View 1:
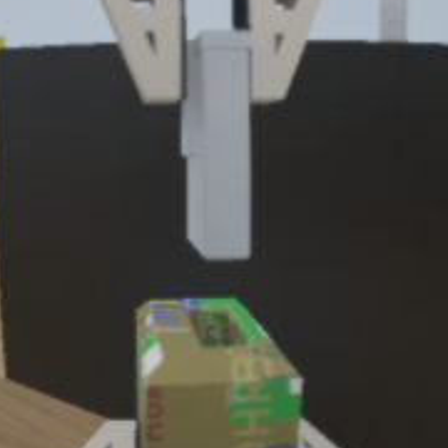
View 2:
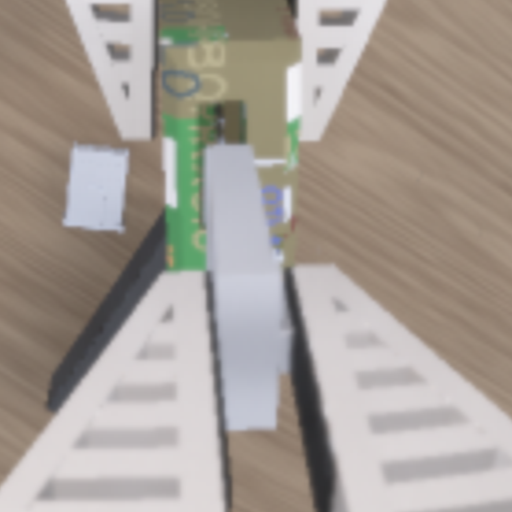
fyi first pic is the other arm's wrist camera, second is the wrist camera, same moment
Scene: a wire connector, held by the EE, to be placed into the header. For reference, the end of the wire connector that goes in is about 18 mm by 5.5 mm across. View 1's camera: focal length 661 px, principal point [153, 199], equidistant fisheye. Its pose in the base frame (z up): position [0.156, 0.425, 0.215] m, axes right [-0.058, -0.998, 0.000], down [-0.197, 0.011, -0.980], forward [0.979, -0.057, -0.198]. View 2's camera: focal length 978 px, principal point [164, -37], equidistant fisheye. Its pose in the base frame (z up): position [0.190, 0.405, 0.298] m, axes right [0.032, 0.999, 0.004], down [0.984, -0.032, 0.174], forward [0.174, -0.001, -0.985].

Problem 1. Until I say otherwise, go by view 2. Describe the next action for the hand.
It's lined up and straight, so slide it straight in.
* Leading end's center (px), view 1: [216, 248]
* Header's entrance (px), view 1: [216, 326]
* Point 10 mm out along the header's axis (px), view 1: [216, 253]
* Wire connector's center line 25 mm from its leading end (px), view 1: [214, 57]
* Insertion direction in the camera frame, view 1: [0.01, 1.00, 0.07]
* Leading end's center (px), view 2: [228, 210]
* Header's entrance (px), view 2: [222, 167]
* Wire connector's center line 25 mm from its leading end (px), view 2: [246, 344]
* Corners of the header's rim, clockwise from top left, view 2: [196, 102], [247, 100], [246, 228], [198, 230]
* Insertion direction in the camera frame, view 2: [-0.01, -0.30, 0.96]
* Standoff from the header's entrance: 11 mm
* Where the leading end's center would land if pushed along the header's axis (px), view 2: [222, 167]
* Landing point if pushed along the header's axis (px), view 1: [216, 326]
